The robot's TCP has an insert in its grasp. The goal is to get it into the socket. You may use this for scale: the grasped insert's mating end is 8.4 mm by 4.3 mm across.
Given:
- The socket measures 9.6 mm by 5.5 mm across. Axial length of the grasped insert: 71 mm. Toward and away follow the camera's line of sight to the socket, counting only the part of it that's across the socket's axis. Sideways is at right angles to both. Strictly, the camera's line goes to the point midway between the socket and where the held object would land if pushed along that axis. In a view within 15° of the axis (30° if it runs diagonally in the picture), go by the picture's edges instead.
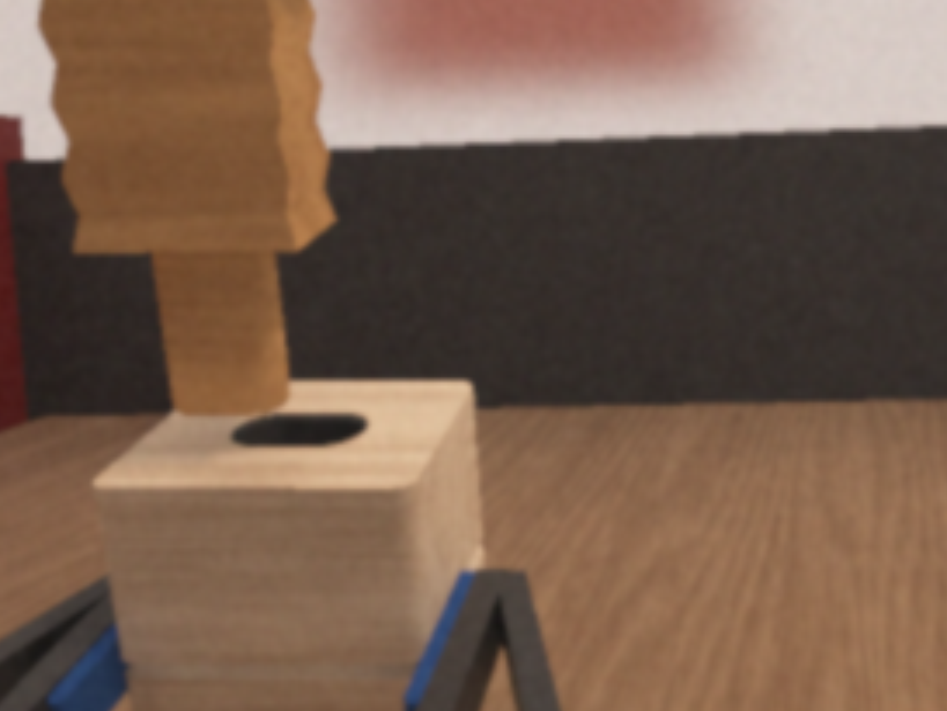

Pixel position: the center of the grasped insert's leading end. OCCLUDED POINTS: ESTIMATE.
(233, 404)

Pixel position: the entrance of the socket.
(300, 429)

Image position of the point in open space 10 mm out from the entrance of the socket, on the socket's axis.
(287, 309)

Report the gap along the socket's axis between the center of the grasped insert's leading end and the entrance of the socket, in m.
0.003

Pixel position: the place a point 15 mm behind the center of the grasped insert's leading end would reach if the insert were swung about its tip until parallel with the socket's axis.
(209, 215)

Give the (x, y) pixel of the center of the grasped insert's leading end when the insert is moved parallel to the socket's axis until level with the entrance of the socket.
(237, 439)

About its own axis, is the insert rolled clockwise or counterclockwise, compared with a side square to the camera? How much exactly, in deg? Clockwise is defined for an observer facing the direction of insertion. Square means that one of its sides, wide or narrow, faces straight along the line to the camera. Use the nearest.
24.1° clockwise

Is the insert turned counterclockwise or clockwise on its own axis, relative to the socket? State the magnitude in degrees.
2.3° counterclockwise

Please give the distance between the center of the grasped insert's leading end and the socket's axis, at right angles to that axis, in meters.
0.005
